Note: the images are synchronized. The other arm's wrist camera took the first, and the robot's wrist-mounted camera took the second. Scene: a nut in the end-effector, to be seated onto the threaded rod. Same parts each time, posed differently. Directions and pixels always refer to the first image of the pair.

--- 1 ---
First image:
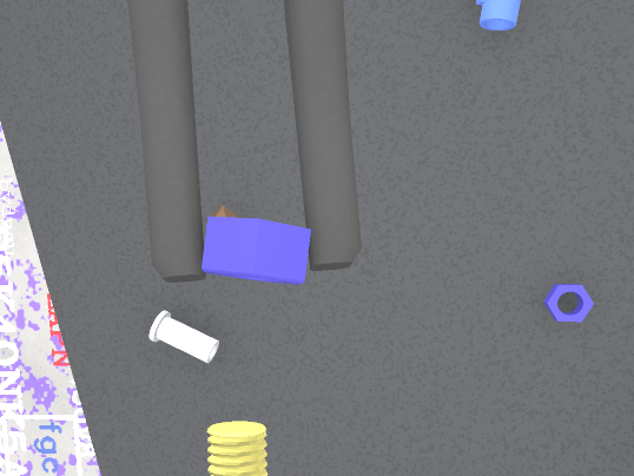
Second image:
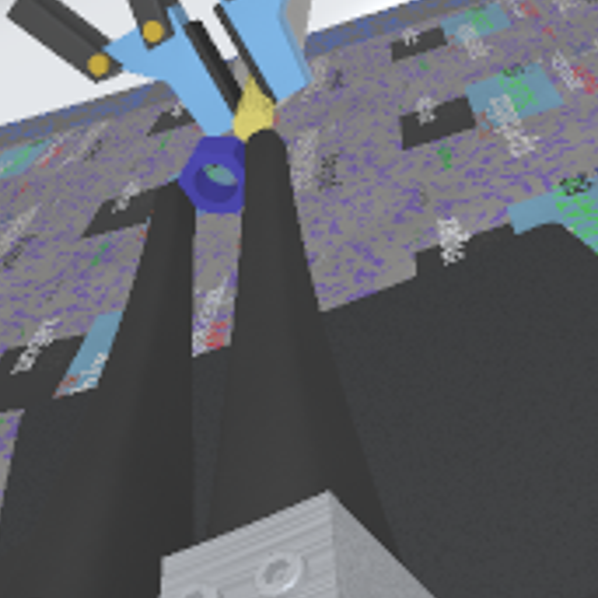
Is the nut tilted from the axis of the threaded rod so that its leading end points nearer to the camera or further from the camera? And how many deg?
0°

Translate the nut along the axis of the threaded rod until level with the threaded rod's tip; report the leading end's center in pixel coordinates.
[255, 429]

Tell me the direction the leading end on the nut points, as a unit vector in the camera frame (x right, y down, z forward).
[-0.12, 0.99, -0.03]

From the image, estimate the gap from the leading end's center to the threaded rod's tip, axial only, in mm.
19.4

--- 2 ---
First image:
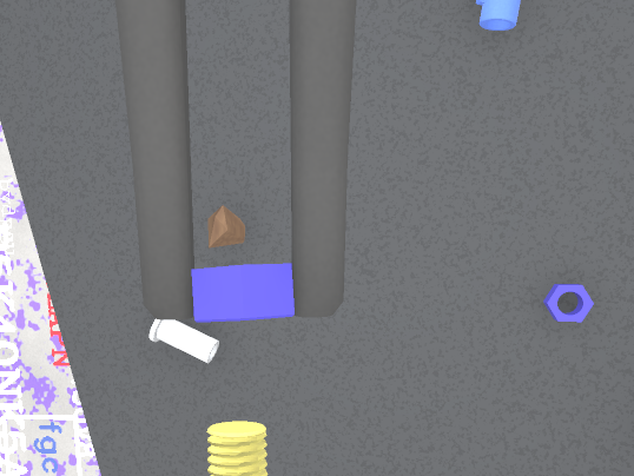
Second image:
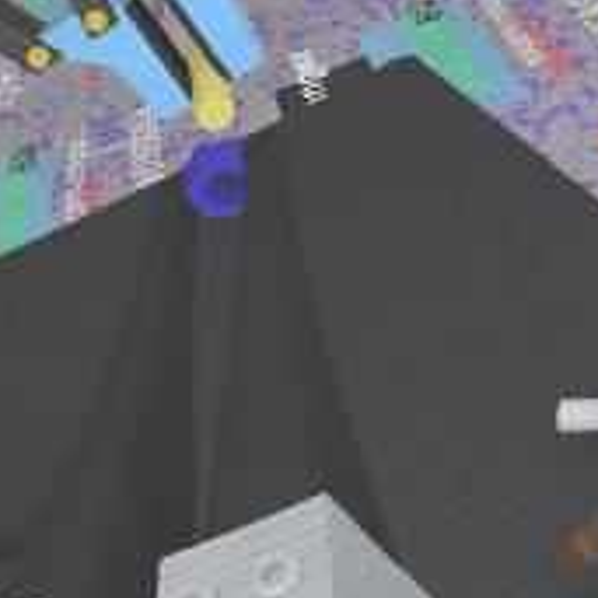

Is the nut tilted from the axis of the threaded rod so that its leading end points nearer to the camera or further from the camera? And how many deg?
0°

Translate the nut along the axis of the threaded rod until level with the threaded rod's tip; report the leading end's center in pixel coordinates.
[247, 424]

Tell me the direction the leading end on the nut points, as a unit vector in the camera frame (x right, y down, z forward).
[0.06, 1.00, -0.02]

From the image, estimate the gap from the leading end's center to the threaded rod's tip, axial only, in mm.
14.1

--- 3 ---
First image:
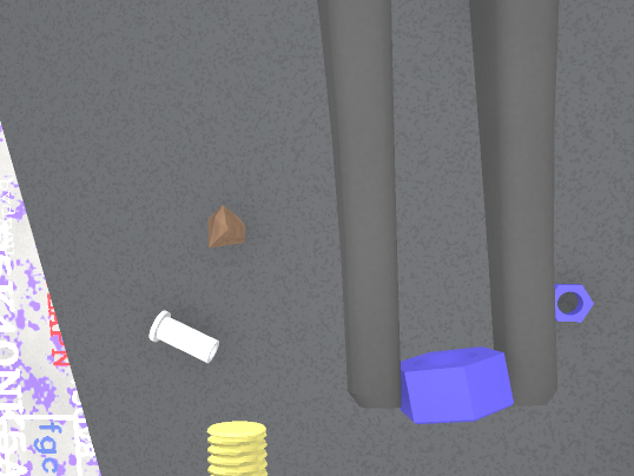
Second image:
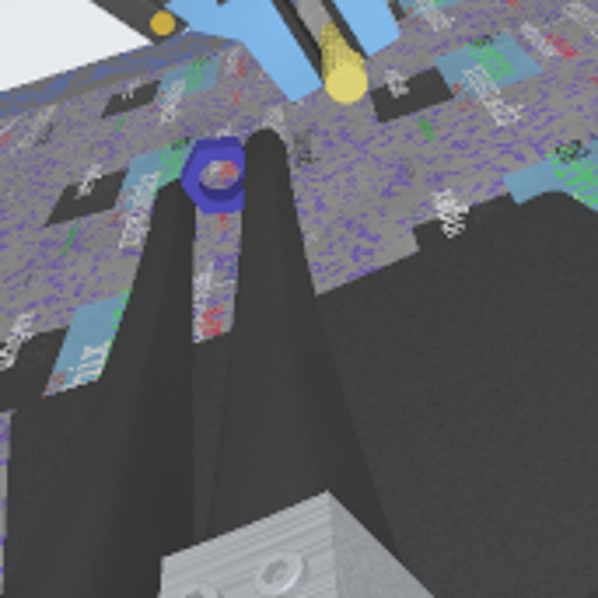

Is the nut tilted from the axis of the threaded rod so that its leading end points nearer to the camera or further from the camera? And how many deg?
3° further

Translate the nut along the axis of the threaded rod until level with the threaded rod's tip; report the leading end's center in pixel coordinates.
[455, 421]

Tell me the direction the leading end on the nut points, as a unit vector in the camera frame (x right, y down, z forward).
[0.19, 0.98, 0.00]

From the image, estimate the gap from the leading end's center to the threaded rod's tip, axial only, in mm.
1.6

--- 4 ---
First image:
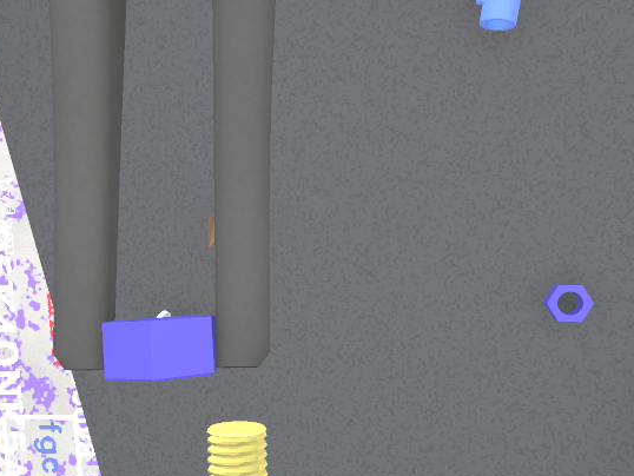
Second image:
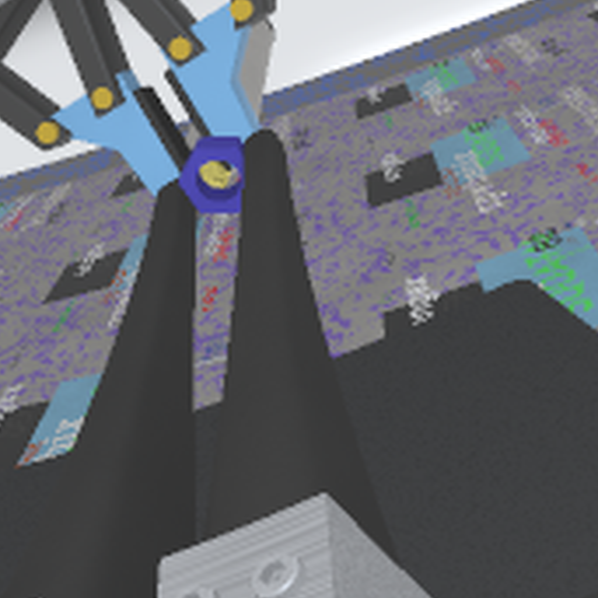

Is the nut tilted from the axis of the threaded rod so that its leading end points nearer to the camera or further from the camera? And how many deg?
0°

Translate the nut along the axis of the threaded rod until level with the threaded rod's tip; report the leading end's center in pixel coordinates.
[165, 437]

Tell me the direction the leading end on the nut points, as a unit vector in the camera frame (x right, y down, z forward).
[0.06, 1.00, -0.02]

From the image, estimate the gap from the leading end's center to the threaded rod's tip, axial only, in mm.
7.8

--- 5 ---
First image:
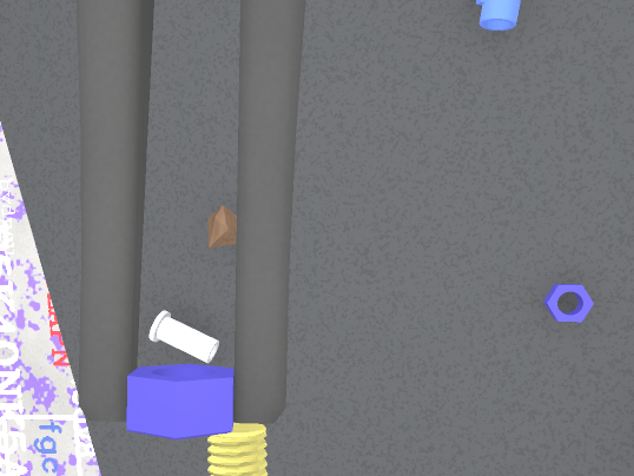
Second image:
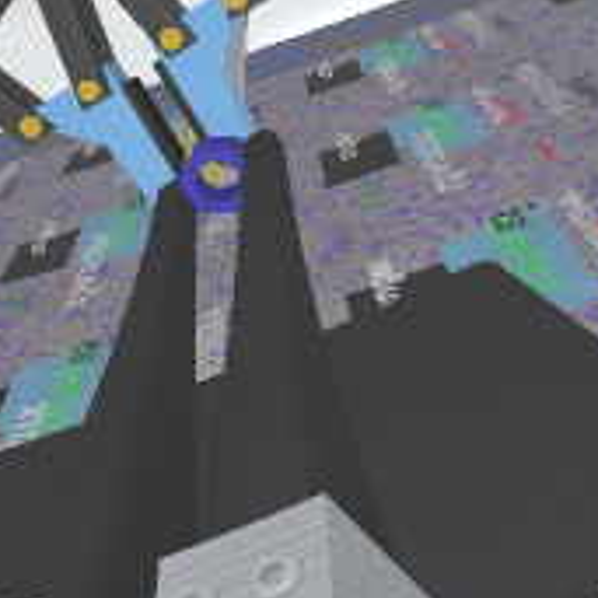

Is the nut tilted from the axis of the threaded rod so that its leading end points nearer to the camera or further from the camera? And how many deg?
2° further

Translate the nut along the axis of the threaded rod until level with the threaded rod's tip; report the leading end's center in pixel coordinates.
[183, 431]

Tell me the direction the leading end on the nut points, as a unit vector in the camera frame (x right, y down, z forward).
[-0.01, 1.00, 0.01]

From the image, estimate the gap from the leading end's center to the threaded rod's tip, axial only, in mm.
0.8
